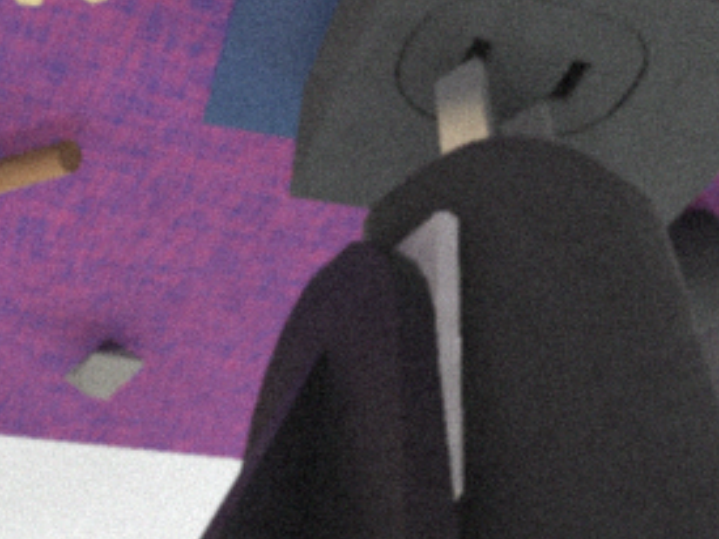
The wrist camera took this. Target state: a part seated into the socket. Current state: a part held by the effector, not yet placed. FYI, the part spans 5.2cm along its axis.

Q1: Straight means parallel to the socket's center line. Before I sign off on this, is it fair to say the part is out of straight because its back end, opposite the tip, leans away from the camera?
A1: Yes

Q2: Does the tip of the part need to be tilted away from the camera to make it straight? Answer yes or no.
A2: yes

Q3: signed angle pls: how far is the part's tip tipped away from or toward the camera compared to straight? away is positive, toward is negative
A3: -2°

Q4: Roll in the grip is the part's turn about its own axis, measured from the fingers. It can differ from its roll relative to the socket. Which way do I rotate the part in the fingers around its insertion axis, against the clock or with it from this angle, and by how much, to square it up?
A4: Against the clock, 13°

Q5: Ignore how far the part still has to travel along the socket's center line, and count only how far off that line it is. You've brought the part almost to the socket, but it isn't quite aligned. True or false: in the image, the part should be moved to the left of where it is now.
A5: False

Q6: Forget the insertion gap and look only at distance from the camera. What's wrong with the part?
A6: Too far from the camera.

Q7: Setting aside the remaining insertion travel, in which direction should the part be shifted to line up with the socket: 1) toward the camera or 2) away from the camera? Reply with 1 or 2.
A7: 1

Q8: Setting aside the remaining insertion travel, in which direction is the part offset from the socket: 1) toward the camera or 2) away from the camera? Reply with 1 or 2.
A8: 2

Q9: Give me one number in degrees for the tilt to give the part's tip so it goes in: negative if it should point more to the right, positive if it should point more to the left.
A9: -3°

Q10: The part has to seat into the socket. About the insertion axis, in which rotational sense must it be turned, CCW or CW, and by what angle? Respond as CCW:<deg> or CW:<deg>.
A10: CCW:27
